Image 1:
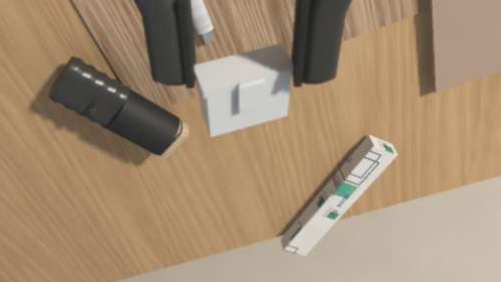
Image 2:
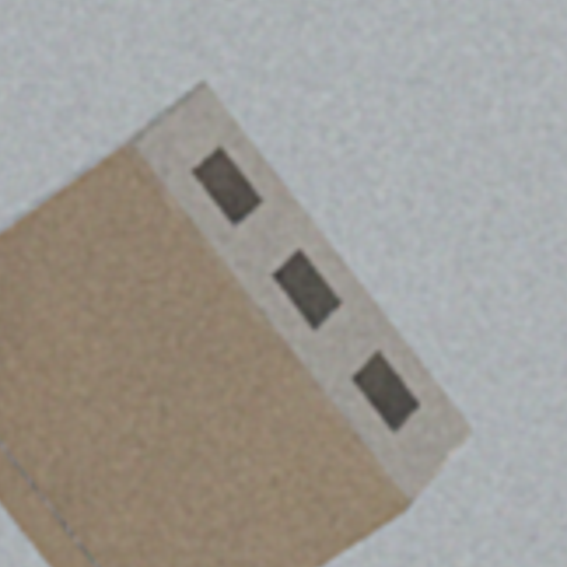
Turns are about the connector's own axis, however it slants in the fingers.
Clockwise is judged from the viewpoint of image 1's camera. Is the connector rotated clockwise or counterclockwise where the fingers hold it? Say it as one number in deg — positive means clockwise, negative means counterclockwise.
-19

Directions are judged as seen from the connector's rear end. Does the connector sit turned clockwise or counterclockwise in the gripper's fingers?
counterclockwise

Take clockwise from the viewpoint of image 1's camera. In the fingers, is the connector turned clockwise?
no

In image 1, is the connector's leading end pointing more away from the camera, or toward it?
away
